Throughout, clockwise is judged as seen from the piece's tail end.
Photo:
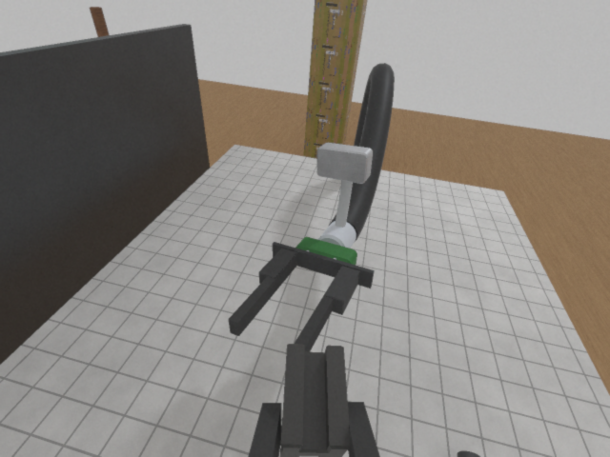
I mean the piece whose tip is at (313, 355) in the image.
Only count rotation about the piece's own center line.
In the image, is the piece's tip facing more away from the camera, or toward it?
away
